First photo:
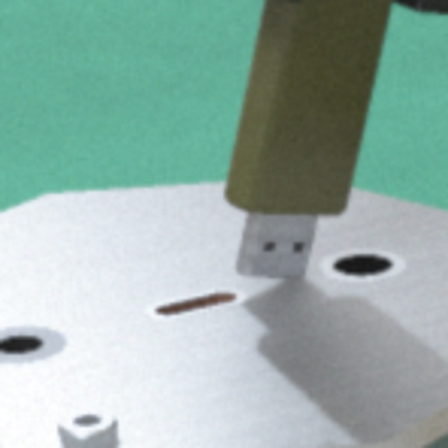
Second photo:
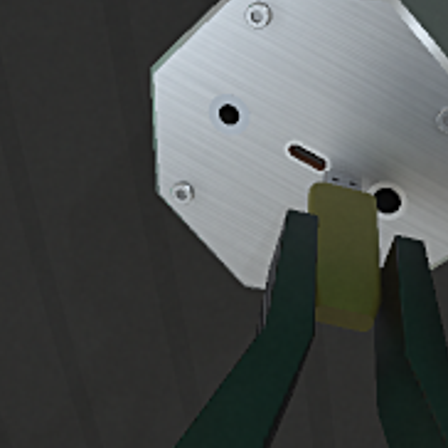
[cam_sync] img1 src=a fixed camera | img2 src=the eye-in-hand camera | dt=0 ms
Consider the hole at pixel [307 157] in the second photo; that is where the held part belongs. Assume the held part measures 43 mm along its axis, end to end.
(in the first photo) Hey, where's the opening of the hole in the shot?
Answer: (195, 304)
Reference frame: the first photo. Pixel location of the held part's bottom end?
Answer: (270, 274)
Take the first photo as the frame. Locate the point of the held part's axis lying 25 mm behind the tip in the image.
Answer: (322, 32)
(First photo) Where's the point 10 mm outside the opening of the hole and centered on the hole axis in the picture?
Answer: (190, 209)
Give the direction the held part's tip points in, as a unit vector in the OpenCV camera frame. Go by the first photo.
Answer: [-0.20, 0.95, 0.25]
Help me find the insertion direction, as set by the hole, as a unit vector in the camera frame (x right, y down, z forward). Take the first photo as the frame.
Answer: [0.05, 0.93, 0.37]
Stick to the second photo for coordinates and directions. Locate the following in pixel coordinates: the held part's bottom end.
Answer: (342, 178)
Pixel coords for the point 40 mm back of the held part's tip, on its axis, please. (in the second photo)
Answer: (343, 305)
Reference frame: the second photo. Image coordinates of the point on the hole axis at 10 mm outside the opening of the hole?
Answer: (293, 177)
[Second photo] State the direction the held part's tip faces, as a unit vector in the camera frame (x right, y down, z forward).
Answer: [0.01, -0.62, 0.79]
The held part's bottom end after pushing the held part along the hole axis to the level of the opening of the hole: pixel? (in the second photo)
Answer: (343, 175)
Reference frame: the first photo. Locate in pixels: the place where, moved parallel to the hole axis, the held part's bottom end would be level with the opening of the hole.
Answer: (270, 285)
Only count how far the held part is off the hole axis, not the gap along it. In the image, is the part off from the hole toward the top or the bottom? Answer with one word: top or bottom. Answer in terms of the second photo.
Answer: bottom
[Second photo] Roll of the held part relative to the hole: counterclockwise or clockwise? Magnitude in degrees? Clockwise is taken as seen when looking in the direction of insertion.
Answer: Counterclockwise, 8°
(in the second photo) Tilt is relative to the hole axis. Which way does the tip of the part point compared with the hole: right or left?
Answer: Left
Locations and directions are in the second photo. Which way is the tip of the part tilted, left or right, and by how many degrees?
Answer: Left, 14 degrees
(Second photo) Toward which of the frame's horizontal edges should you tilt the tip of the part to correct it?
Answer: Toward the bottom edge
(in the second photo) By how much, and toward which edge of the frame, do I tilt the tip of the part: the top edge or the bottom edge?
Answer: 7° toward the bottom edge
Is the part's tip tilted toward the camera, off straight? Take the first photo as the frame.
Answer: Yes.
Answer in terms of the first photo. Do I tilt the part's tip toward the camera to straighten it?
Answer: No.
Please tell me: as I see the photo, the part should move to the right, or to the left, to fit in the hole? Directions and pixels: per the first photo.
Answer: To the left
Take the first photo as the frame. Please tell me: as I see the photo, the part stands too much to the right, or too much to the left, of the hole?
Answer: Too much to the right
